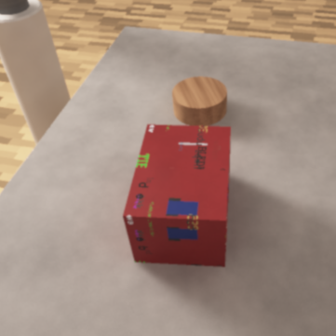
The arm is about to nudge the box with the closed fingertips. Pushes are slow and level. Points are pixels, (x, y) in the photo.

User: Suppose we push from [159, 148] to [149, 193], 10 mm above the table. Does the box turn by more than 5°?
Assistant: Yes.
